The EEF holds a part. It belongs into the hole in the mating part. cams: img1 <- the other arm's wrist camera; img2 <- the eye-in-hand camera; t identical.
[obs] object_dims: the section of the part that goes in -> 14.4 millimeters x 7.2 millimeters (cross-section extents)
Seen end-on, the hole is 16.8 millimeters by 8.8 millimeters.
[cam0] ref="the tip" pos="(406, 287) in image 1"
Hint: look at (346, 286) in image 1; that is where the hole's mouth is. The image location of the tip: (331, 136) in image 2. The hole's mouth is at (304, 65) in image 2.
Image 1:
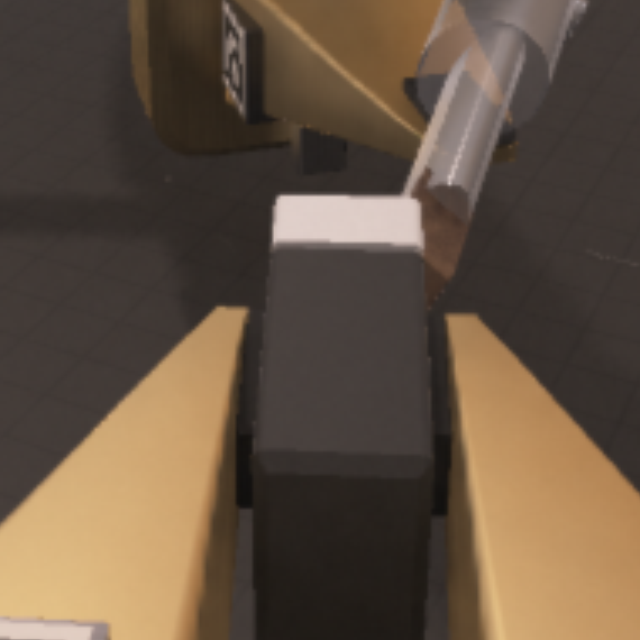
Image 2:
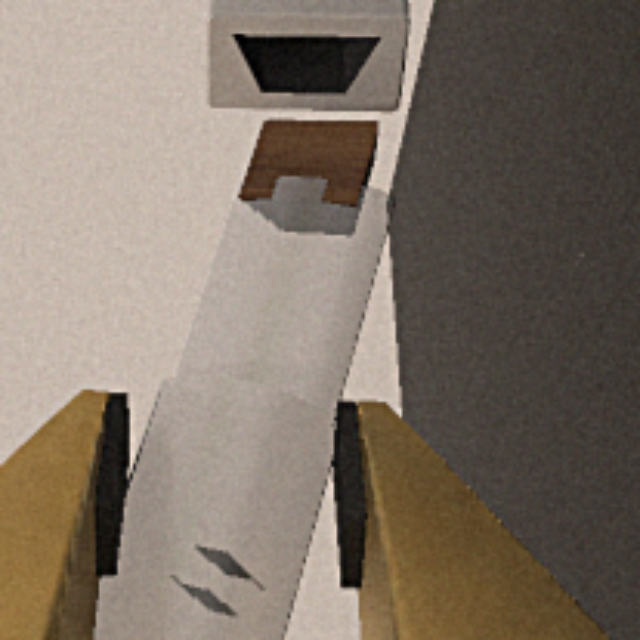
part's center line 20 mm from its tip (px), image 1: (451, 162)
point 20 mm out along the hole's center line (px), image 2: (306, 188)
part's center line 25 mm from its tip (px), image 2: (273, 327)
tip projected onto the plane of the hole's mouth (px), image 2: (330, 107)
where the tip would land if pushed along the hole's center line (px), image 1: (407, 314)

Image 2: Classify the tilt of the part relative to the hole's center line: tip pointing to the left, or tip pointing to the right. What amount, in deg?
16° right

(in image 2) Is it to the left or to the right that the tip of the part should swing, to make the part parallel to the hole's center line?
left

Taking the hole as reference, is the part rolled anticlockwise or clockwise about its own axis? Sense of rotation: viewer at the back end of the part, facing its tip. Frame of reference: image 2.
anticlockwise

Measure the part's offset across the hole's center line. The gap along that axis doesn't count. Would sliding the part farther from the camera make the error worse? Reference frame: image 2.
Yes

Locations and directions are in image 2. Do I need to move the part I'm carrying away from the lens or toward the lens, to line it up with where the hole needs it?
I need to move it toward the lens.

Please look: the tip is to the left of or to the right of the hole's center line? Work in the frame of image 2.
right

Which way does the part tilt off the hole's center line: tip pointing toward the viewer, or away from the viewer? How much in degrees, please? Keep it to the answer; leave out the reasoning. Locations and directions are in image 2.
15° toward

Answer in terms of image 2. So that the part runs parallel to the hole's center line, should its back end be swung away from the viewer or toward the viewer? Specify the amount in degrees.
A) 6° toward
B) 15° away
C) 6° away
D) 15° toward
D
